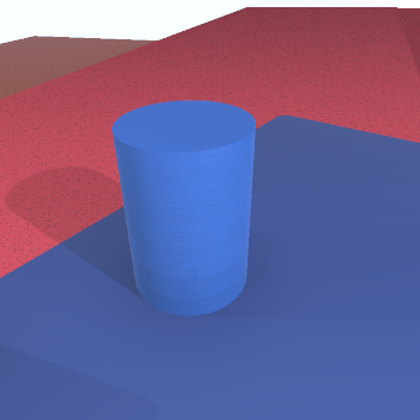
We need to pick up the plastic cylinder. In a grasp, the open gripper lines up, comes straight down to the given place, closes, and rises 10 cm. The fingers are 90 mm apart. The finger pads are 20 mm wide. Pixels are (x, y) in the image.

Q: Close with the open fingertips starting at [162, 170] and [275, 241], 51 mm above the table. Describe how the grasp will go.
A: It's held firmly, and lifts cleanly.
